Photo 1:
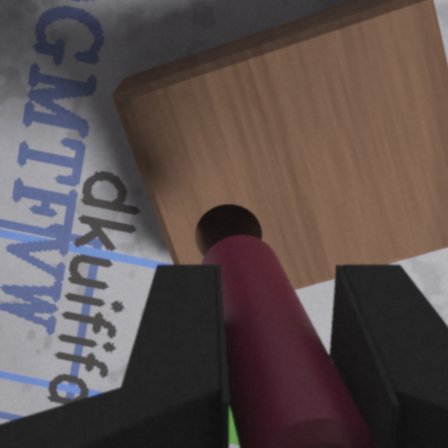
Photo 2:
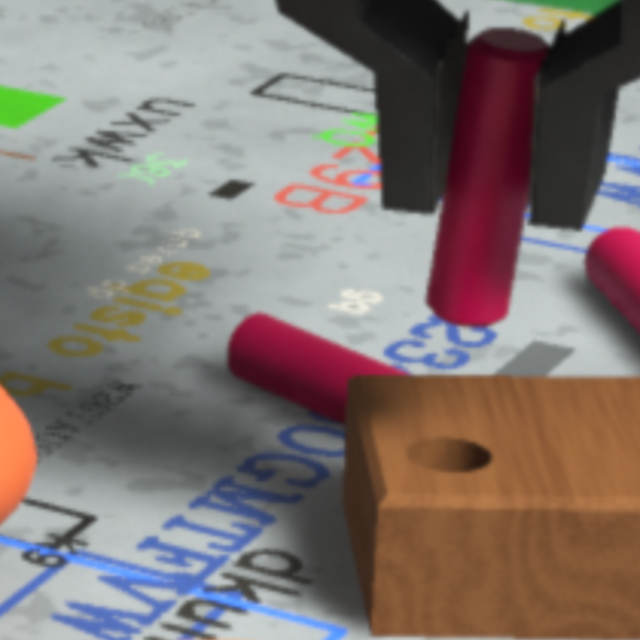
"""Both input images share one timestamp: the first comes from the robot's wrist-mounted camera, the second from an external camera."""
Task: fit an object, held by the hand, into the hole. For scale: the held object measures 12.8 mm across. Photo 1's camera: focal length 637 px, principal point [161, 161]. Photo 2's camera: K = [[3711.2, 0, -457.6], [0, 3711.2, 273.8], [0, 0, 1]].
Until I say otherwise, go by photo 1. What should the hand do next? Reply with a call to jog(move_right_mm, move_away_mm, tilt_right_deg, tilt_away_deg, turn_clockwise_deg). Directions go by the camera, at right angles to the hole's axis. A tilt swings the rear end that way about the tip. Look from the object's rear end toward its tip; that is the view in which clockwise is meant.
jog(-0.9, 3.6, -6, -1, 0)
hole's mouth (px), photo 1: [228, 235]
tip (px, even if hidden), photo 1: [238, 268]
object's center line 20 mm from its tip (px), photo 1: [263, 334]
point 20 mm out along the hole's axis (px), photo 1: [234, 281]
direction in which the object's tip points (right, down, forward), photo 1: [-0.05, -0.28, 0.96]
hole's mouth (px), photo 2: [449, 455]
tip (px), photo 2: [465, 314]
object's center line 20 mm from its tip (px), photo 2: [485, 197]
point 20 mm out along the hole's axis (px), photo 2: [456, 338]
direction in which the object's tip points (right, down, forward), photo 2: [-0.06, 0.91, 0.41]
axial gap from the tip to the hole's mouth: 0.023 m
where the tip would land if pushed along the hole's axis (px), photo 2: [457, 446]
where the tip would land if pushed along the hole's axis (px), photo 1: [230, 217]
